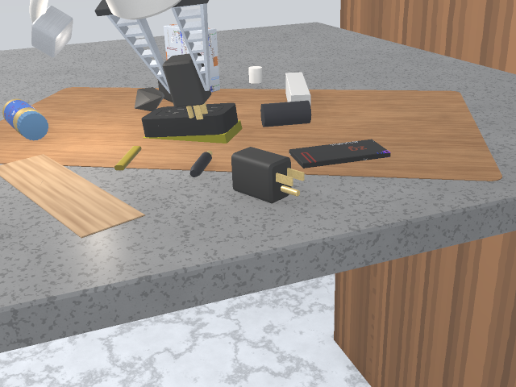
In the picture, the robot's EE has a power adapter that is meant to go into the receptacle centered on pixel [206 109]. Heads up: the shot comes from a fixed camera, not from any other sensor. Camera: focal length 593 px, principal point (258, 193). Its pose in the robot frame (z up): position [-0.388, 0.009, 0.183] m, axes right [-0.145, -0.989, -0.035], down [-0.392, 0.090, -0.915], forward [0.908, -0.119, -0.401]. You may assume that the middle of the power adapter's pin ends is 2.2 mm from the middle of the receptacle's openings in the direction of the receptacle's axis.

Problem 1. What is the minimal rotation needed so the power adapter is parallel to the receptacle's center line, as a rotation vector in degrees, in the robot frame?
[5, 7, -1]
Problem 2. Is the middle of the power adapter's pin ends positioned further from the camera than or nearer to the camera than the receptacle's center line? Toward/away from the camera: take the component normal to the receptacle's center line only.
Nearer
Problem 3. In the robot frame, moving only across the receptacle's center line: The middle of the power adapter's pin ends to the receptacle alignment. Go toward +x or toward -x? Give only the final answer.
+x
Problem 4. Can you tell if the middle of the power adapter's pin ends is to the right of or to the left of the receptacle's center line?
Left
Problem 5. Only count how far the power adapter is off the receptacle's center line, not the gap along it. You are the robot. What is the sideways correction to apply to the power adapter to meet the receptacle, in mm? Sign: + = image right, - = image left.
+10 mm
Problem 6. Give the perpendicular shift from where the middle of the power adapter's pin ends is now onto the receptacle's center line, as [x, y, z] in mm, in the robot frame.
[33.1, -10.6, -0.5]
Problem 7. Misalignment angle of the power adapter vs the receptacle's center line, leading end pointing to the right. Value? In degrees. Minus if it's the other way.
5
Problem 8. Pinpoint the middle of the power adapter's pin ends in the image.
(197, 117)
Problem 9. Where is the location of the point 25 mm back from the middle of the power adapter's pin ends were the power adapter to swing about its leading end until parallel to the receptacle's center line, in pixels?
(192, 90)
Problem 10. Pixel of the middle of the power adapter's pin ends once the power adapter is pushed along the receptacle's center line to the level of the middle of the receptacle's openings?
(197, 119)
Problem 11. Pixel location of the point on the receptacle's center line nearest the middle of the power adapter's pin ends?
(206, 107)
